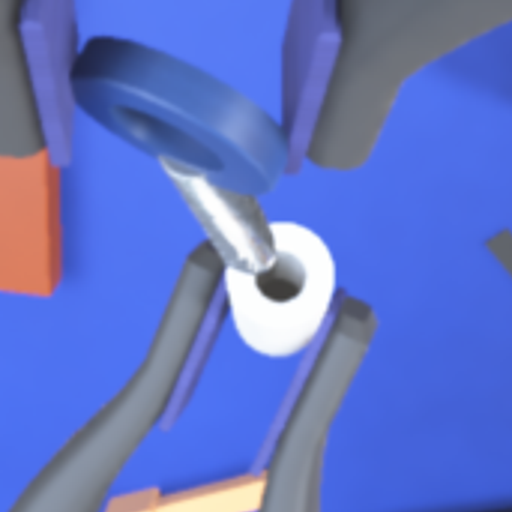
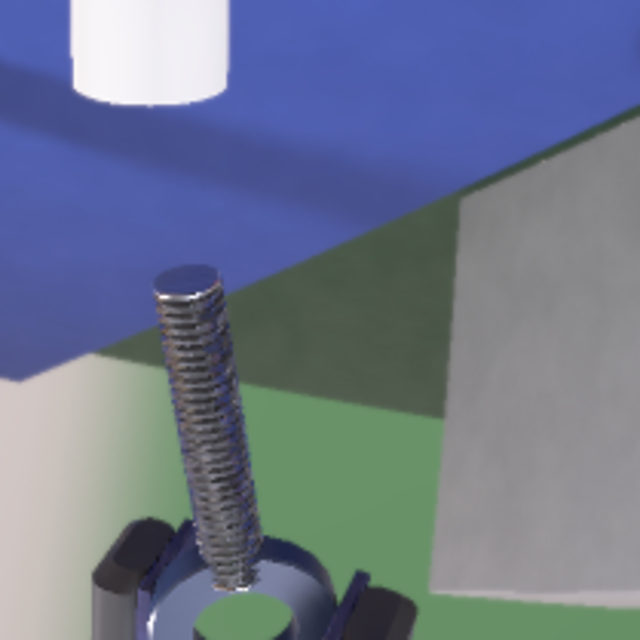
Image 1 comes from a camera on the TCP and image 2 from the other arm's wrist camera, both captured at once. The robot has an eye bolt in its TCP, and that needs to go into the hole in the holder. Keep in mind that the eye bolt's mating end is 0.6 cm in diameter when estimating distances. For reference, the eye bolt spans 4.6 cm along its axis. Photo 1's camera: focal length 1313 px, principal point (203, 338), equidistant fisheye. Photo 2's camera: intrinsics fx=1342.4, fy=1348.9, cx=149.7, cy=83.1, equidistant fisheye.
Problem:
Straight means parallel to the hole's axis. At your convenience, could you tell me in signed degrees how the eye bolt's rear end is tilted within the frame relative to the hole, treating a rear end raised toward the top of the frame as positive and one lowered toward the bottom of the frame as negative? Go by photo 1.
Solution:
+5°
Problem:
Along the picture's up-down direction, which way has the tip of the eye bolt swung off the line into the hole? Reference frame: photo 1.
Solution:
Downward
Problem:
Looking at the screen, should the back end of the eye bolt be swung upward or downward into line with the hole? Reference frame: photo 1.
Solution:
downward
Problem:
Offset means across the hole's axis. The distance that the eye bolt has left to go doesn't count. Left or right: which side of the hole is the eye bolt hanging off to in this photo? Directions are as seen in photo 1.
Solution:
left
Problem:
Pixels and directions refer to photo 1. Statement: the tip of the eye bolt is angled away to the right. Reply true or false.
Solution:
true
